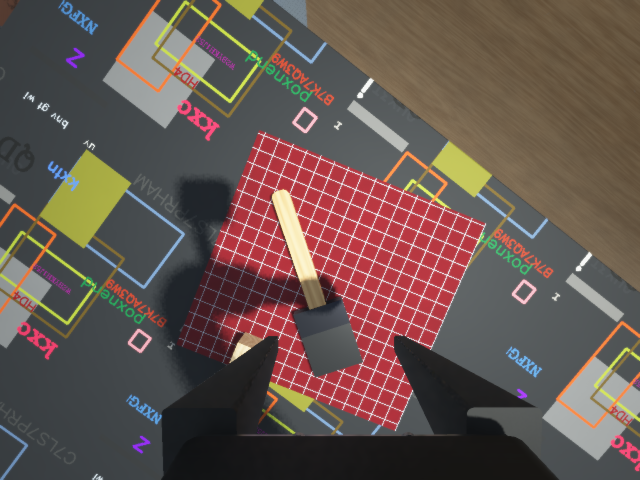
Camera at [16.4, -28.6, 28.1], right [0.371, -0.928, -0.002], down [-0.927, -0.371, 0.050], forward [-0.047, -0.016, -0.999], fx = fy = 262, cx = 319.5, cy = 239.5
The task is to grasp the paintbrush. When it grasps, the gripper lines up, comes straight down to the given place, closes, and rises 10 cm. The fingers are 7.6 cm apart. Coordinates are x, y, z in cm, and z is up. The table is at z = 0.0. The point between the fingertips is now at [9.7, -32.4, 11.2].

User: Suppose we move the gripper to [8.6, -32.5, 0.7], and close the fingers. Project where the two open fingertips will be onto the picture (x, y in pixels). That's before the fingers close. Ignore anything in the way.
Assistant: [292, 308] and [363, 308]

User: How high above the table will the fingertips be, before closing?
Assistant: 0.7 cm

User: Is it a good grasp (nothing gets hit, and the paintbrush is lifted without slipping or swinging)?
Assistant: Yes.

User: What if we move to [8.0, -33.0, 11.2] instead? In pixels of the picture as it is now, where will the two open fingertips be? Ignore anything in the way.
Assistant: [277, 369] and [392, 368]

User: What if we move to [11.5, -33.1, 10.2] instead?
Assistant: [299, 316] and [408, 315]

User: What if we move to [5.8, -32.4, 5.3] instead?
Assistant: [273, 353] and [358, 353]

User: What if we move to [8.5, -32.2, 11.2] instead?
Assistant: [269, 359] and [384, 359]
